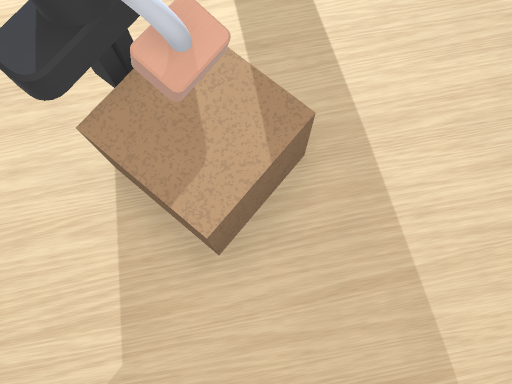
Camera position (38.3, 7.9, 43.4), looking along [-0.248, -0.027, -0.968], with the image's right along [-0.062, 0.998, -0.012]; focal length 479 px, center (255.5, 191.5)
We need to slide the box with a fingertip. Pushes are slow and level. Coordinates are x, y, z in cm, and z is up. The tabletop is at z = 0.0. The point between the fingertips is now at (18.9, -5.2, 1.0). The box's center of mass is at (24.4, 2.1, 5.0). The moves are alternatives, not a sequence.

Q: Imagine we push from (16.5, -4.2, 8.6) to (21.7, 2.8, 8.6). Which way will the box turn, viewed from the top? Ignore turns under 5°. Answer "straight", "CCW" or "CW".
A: CW

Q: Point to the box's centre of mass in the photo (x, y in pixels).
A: (203, 143)

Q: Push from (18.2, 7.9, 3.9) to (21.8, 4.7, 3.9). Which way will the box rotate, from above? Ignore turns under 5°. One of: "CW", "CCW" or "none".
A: none

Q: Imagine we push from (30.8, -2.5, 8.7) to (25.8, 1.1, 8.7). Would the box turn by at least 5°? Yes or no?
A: No

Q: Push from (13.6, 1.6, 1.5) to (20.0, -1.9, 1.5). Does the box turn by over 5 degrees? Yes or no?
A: Yes

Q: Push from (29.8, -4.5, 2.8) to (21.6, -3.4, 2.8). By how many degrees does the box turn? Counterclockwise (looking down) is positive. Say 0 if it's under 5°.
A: -37

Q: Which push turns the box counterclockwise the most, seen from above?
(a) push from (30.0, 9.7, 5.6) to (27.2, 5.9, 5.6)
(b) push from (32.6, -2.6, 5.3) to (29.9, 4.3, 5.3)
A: (b)

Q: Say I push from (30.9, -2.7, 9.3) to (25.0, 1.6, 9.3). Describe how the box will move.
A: It slides along with almost no turn.

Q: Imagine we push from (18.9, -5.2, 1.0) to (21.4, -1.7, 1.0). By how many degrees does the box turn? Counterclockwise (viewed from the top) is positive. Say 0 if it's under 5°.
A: 0

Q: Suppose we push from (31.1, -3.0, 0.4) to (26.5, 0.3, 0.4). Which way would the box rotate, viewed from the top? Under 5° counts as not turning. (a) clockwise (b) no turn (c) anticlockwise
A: b
